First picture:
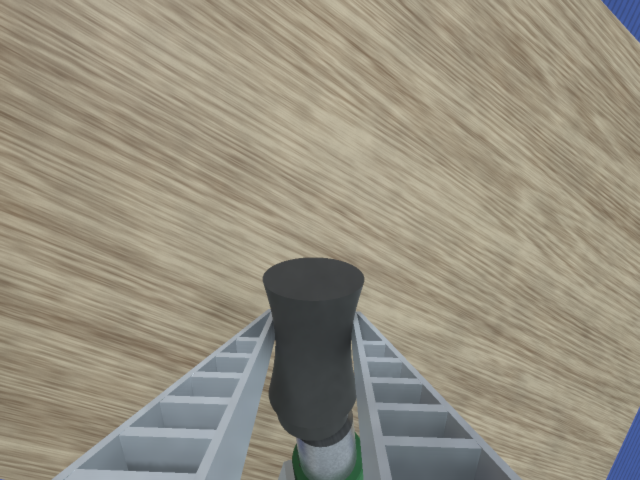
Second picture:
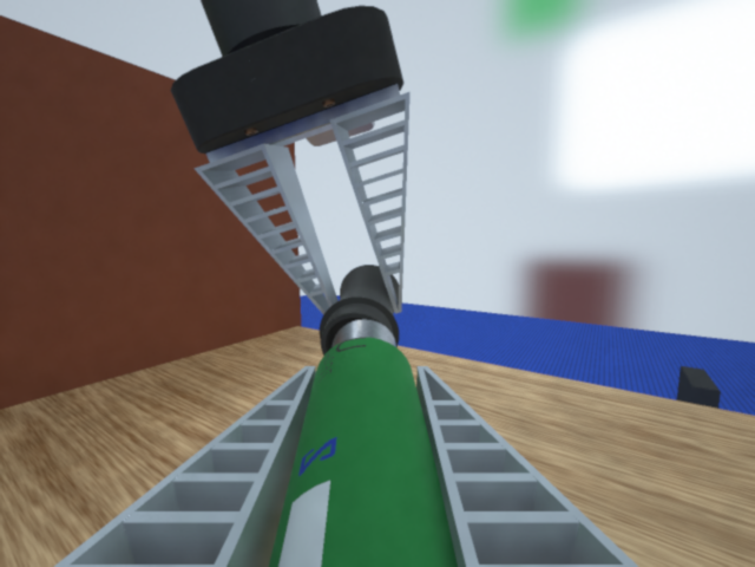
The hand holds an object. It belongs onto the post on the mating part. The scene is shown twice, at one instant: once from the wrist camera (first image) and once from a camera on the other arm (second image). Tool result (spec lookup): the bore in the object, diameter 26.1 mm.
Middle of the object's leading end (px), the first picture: x=312, y=406
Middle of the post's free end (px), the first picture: x=323, y=417
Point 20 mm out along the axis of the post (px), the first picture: x=318, y=380
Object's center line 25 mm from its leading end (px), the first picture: x=313, y=358
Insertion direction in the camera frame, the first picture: [0.10, 0.95, 0.31]
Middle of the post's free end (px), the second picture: x=364, y=349
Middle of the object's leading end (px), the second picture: x=355, y=345
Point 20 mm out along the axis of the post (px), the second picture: x=364, y=327
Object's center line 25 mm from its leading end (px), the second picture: x=362, y=320
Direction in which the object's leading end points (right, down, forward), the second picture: [-0.07, 0.33, -0.94]
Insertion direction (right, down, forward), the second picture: [0.05, 0.30, -0.95]
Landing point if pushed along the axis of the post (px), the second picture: x=355, y=352
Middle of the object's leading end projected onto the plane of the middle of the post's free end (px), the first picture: x=314, y=416
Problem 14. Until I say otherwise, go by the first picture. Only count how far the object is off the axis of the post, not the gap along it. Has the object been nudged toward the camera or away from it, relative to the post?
Away from it
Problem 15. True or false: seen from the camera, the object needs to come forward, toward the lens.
True
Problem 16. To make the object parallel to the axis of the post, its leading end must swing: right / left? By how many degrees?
7° right
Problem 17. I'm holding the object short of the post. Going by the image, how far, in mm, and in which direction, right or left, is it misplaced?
4 mm, left
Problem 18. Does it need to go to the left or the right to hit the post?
right
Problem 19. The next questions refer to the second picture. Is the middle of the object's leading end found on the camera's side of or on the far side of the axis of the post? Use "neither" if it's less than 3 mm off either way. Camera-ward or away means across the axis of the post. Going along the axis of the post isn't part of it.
neither
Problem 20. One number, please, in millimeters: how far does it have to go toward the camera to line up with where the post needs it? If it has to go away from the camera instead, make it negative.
+2 mm
